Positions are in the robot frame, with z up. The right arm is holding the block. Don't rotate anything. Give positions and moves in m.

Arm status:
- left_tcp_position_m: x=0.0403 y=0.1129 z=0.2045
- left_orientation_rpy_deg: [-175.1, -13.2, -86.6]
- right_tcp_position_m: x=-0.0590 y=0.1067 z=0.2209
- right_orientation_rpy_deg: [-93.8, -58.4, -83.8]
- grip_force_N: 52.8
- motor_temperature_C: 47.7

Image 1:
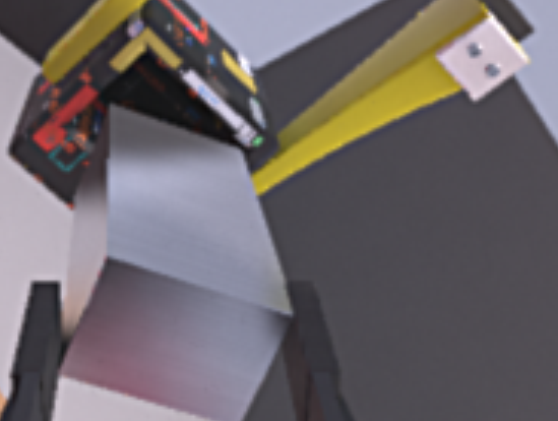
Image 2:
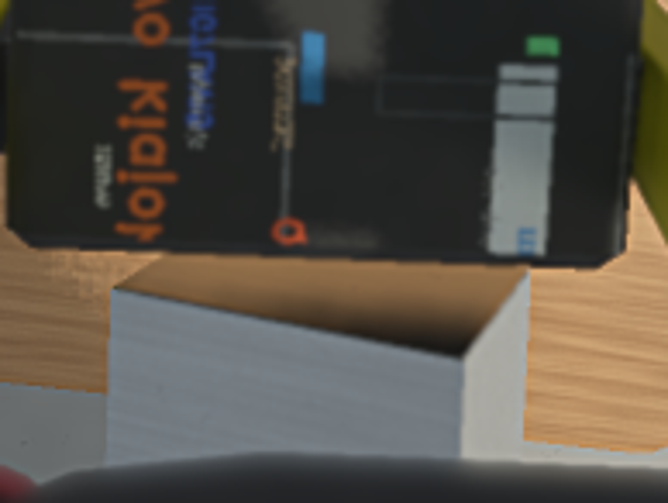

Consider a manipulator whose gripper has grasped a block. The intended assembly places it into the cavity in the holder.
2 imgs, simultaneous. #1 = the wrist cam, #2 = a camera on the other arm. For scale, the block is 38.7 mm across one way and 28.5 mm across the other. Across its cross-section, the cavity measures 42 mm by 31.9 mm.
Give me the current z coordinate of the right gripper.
0.2209 m

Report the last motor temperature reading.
47.7 C
